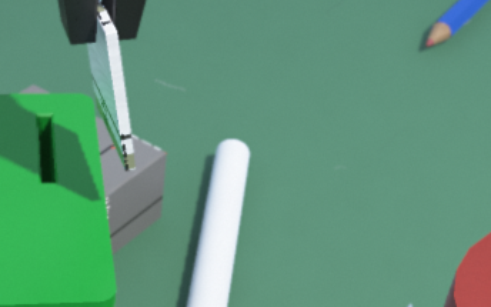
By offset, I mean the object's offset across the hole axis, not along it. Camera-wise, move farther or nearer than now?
Farther
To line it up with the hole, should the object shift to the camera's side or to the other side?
the other side
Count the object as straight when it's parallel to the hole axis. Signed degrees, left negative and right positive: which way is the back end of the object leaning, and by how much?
-9°
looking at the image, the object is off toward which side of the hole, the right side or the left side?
the right side
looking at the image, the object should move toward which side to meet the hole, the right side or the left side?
the left side
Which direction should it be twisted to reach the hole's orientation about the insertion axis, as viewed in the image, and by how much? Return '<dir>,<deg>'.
clockwise,10
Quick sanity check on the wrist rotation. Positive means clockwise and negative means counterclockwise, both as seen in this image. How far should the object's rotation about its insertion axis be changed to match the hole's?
10°
